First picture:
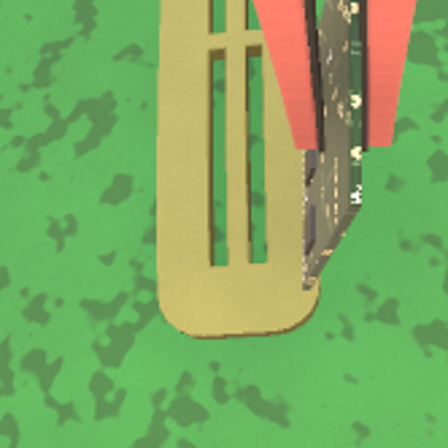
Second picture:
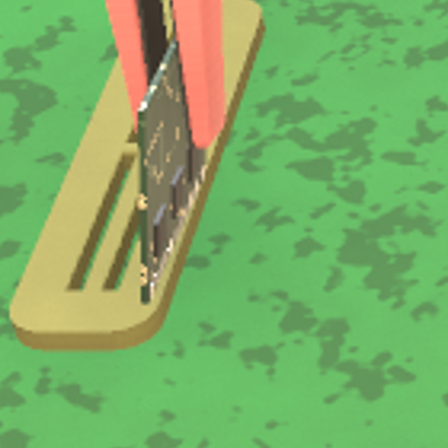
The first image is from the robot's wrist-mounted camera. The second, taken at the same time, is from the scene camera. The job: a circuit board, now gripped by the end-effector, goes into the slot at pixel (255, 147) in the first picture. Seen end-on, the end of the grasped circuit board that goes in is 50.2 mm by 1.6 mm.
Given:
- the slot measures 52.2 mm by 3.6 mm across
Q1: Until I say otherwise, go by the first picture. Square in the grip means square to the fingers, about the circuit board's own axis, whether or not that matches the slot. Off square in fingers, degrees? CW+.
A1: +3°
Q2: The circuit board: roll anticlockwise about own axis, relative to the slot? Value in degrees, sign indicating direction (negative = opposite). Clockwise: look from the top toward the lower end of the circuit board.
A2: -3
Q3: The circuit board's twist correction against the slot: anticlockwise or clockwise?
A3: The twist correction is anticlockwise.
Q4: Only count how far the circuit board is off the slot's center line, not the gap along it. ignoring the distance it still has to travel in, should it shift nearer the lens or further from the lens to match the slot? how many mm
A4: further from the lens, 10 mm
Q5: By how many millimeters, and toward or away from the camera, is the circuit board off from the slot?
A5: 10 mm toward the camera.
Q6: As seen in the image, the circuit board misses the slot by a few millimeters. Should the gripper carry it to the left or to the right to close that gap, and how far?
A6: To the left, 9 mm
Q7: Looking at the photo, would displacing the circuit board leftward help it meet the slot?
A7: Yes
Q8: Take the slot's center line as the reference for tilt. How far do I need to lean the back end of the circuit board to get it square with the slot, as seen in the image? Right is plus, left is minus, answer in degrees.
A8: -11°
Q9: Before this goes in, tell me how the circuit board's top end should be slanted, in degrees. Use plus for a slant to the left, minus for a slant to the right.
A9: +11°
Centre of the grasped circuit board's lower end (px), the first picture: (307, 175)
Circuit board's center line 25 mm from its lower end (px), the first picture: (325, 124)
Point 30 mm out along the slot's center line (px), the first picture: (232, 82)
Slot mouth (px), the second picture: (137, 218)
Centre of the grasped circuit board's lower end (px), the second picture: (175, 235)
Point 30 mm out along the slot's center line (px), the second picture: (109, 110)
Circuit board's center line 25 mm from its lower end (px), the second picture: (174, 147)
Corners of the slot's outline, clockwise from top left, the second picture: (155, 152), (170, 152), (117, 289), (101, 289)
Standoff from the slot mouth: 1 mm
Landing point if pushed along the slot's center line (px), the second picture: (175, 238)
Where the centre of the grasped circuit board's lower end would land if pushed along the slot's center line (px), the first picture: (307, 176)
